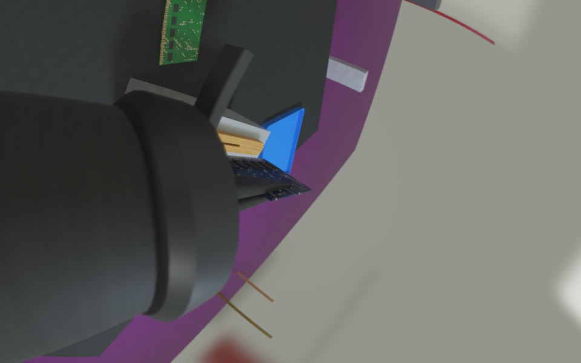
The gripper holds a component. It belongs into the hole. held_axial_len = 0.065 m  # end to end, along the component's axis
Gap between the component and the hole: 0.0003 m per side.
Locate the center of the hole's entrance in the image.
(214, 141)
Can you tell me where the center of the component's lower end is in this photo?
(240, 157)
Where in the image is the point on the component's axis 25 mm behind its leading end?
(260, 170)
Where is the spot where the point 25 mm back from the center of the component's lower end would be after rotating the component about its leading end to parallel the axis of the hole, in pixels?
(260, 170)
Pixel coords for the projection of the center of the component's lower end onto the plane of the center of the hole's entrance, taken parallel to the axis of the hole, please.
(219, 142)
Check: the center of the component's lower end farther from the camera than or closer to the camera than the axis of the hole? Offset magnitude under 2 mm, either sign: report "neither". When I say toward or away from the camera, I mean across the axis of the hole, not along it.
Farther
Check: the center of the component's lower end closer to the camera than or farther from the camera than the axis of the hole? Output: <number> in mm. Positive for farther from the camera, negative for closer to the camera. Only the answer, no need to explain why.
+8.3
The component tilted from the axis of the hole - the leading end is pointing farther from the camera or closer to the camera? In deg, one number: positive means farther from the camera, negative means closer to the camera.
0
